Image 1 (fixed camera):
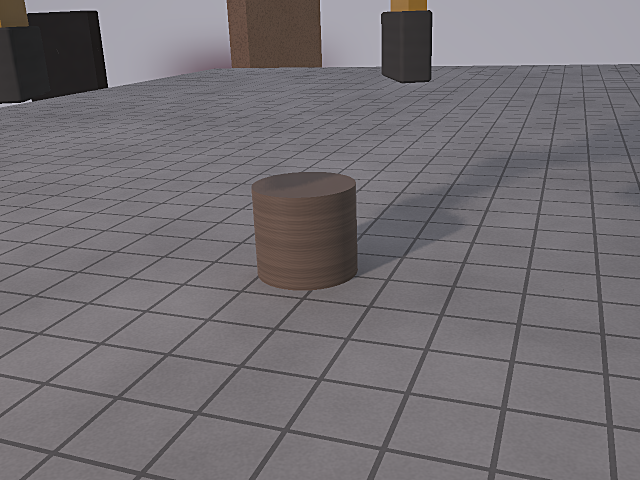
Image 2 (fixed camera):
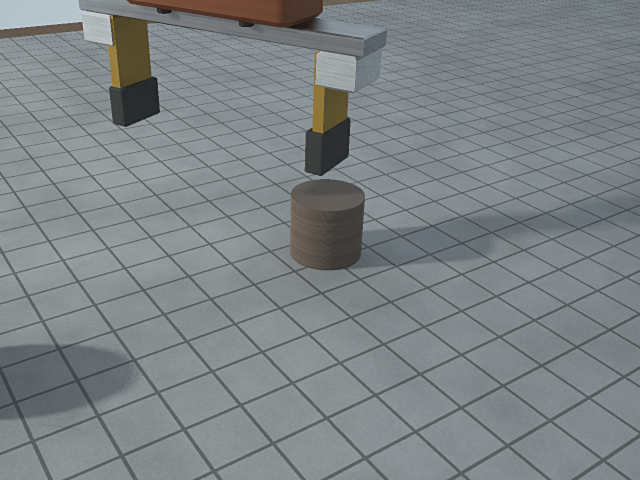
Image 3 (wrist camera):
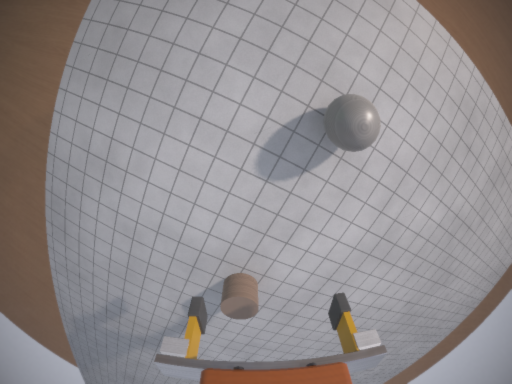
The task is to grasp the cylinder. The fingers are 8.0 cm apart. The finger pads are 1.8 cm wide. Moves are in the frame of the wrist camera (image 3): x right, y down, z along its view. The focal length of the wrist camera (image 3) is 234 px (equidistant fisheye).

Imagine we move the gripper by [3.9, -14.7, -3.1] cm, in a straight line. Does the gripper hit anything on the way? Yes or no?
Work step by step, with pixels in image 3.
Path of the gripper's tip: [269, 308] to [344, 51]
Height above the table: 6.5 cm to 3.7 cm
Nothing is in the way.
Answer: No

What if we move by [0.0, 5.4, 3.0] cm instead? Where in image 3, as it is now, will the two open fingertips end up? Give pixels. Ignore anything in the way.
[217, 345] and [313, 342]

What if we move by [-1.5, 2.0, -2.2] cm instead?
[177, 348] and [313, 350]

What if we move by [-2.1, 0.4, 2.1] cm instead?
[184, 296] and [294, 297]

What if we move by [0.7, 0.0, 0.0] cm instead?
[216, 307] and [340, 302]

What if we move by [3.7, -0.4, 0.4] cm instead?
[264, 301] and [378, 290]

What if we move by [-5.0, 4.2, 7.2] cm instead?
[174, 306] and [254, 310]

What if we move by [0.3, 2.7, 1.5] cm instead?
[216, 328] and [324, 325]

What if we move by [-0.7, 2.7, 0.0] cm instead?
[199, 339] and [317, 337]
